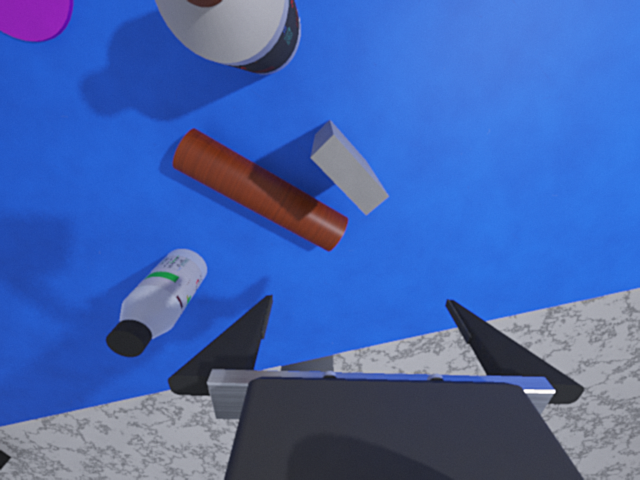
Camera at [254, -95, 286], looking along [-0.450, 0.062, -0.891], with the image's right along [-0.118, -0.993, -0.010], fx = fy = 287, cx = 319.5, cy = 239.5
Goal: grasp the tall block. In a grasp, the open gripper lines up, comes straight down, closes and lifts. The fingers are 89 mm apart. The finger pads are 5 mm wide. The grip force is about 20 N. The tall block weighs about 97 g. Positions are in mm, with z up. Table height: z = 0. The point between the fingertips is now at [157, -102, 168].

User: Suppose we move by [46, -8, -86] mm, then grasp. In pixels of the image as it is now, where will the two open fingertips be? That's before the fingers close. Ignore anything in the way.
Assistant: [290, 168] and [416, 172]

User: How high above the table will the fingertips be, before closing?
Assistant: 82 mm

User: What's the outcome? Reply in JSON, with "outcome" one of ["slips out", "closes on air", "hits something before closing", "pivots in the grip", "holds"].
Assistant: {"outcome": "holds"}

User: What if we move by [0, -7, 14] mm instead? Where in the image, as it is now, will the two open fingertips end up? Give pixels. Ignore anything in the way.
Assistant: [284, 315] and [473, 319]

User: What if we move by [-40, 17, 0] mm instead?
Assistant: [256, 355] and [409, 359]

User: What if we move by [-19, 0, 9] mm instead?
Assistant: [277, 337] and [449, 342]

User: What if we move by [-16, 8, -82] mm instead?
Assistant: [282, 249] and [394, 251]
